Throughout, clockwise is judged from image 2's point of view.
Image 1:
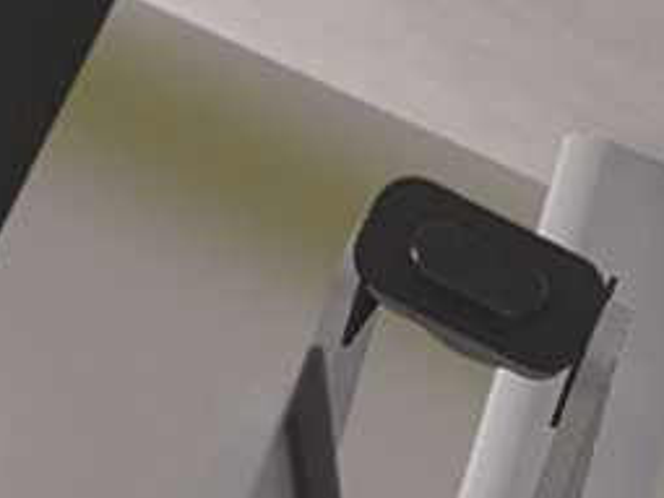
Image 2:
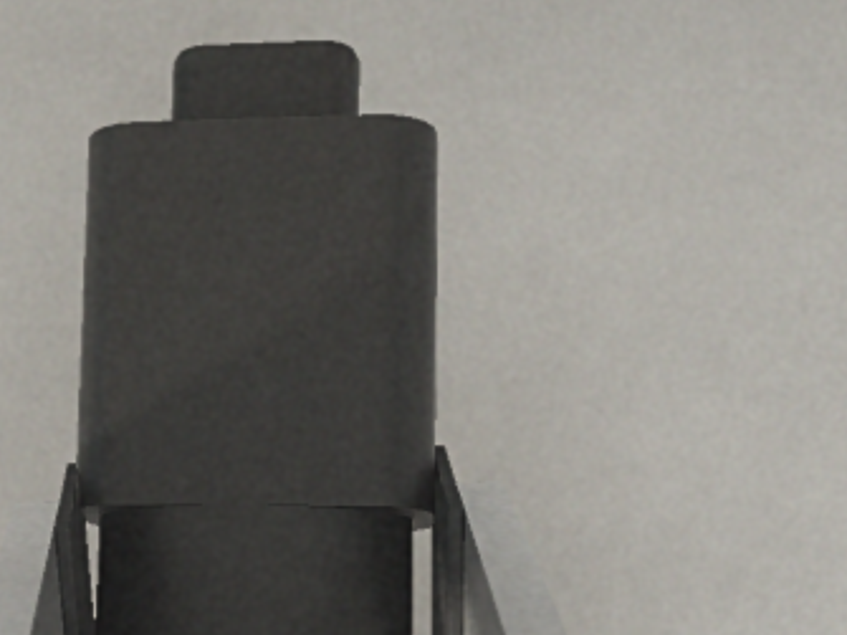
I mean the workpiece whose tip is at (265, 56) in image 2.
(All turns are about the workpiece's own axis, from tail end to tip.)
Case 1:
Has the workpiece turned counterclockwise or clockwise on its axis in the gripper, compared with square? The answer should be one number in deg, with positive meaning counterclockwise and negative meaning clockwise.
5.5

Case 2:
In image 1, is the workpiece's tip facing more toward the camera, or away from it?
Toward

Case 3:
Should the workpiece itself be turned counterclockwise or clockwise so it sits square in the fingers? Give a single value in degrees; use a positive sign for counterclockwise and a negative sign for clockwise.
-5.5
